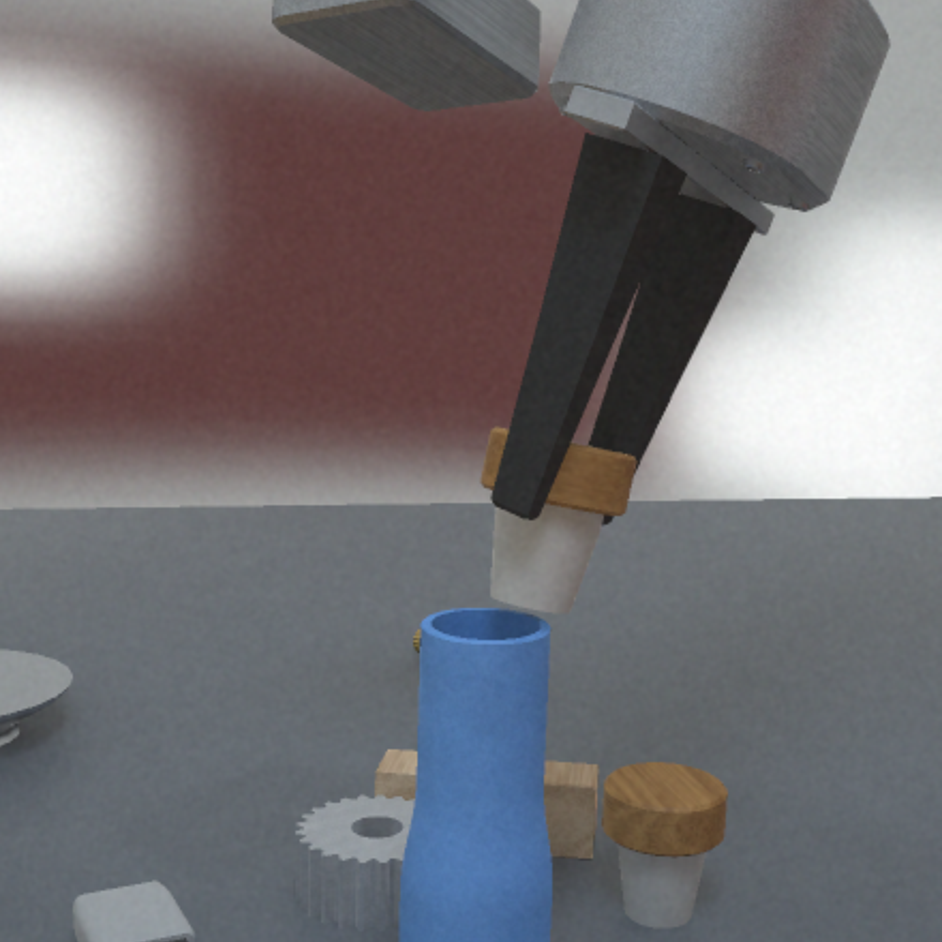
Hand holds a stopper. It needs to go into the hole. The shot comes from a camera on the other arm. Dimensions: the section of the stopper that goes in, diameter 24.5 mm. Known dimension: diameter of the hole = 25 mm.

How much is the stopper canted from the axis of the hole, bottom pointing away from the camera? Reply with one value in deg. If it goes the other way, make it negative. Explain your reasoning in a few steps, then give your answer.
If it were straight, the stopper would be seen about 75° from end-on
It's seen about 83° from end-on
Its back end leans 83 - 75 = 8° away from the camera, so its bottom points toward the camera
Final answer: -8
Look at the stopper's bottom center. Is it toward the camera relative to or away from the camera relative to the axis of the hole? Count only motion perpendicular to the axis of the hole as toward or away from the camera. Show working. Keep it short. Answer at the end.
Bottom at (530, 603), hole at (486, 624)
Gap along the axis ≈ 3.7 mm
Pushed straight in, it lands at (529, 618)
Its miss has a component of 7.0 px away from the camera
Scale that way ≈ 1.19 px/mm
Offset = 7.0 / 1.19 = 5.9 mm
Final answer: Away
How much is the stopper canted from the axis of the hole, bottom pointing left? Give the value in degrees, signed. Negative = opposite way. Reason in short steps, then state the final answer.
Bottom at (530, 603)
30 mm back along its center line: (557, 476)
If it were straight, that would be at (535, 475)
The difference has a component of 22.0 px right
At about 4.37 px/mm, that's 22.0 / 4.37 = 5.0 mm
Its back end leans asin(5.0 / 30) = 10° that way, so its bottom points left
Final answer: +10
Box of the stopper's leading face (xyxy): [490, 593, 570, 613]
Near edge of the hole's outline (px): (484, 639)
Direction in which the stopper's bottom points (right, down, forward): [-0.21, 0.98, 0.05]
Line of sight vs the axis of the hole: 74°
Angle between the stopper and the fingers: 9°
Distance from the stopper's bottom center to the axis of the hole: 11.6 mm
